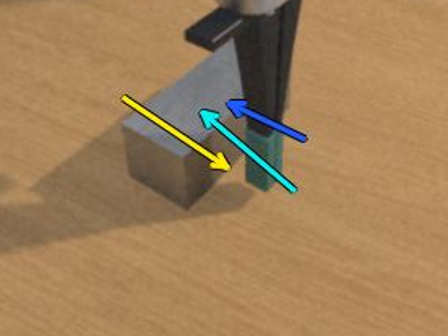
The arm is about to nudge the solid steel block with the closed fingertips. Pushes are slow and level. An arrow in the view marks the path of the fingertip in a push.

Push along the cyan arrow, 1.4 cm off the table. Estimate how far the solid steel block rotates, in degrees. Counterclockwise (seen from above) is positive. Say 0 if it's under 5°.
0
